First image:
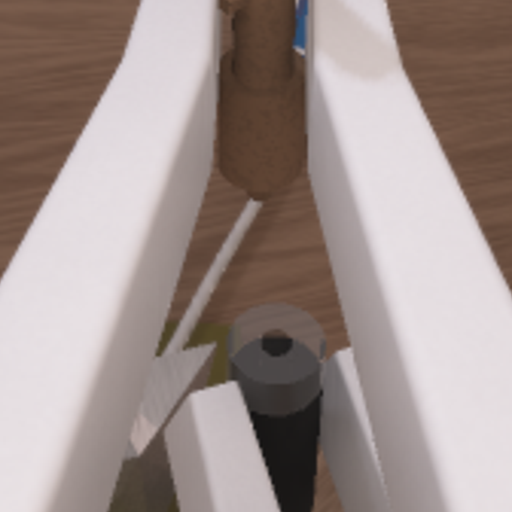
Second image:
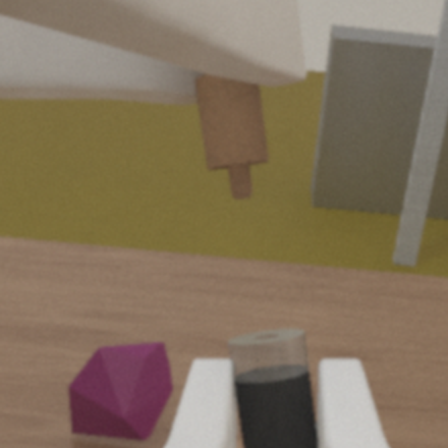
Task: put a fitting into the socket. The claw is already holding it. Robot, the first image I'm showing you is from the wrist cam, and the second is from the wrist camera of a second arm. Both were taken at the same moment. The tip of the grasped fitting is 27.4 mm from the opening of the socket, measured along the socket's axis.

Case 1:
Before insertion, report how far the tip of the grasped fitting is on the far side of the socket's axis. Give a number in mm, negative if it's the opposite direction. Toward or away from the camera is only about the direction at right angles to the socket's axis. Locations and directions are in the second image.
5
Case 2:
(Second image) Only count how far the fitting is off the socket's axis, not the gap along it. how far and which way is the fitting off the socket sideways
1 mm left
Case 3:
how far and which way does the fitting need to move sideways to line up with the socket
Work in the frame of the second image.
1 mm right
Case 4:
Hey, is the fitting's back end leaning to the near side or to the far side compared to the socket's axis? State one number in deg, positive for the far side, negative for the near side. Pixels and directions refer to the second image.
0
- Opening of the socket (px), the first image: x=276, y=342
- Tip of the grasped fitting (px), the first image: x=259, y=194
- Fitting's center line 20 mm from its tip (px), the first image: x=262, y=88
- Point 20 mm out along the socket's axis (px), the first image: x=280, y=252
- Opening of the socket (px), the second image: x=266, y=336
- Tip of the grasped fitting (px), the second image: x=242, y=198
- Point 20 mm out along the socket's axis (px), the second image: x=252, y=236
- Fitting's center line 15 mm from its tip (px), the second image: x=232, y=121
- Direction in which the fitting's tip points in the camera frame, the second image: [0.13, 0.97, 0.18]
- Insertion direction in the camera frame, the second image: [0.13, 0.97, 0.18]
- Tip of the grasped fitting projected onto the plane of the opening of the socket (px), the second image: x=261, y=333
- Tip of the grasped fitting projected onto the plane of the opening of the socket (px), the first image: x=256, y=319
